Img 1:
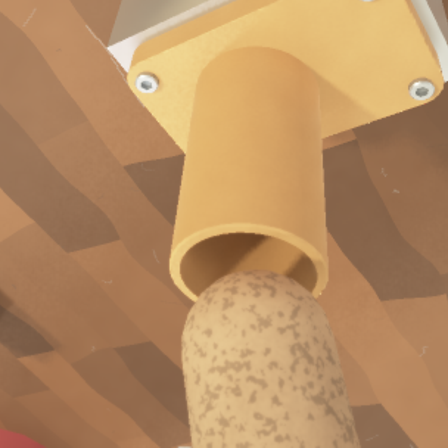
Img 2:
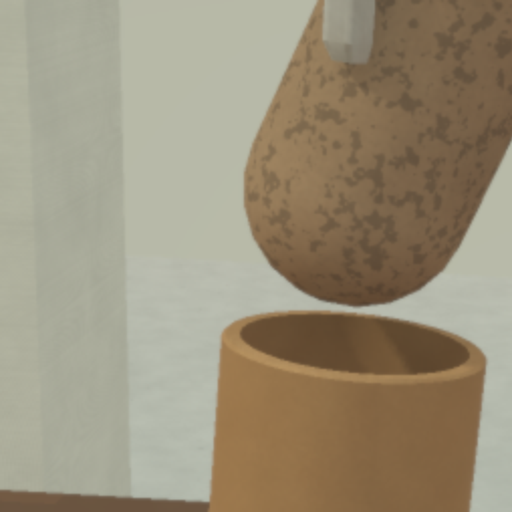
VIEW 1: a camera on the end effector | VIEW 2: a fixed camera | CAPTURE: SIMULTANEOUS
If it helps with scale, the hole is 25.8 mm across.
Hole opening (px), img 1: (247, 275)
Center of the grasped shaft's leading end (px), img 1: (244, 275)
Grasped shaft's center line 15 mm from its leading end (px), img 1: (260, 363)
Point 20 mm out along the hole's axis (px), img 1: (242, 377)
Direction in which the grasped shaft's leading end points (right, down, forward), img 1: [-0.13, -0.82, 0.56]
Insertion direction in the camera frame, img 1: [0.11, -0.66, 0.75]
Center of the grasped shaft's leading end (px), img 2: (311, 291)
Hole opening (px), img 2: (355, 342)
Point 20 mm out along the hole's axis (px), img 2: (371, 166)
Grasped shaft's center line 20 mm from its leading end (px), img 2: (387, 132)
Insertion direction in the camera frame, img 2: [-0.13, 0.94, 0.31]
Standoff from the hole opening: 4.5 mm
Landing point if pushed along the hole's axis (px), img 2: (308, 330)
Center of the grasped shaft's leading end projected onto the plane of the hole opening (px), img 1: (245, 254)

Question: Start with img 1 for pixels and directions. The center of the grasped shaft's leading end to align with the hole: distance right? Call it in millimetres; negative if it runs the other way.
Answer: 0.6

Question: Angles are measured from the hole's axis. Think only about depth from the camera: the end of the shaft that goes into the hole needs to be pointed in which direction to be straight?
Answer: Away from the camera

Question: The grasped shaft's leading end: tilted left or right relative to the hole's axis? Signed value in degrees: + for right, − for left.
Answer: -13

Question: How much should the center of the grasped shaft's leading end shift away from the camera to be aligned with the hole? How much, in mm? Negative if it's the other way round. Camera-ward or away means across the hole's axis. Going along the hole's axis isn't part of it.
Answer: 6.5

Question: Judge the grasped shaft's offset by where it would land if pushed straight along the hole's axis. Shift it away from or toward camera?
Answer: Away

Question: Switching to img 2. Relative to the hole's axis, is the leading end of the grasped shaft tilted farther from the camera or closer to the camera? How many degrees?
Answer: 1° closer

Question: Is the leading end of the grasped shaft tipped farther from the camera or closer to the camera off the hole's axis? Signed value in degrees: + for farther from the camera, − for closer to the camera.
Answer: -1

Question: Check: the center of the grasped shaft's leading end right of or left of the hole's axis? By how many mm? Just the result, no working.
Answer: 5.4 mm left

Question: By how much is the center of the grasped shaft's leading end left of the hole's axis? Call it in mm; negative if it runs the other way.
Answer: 5.4
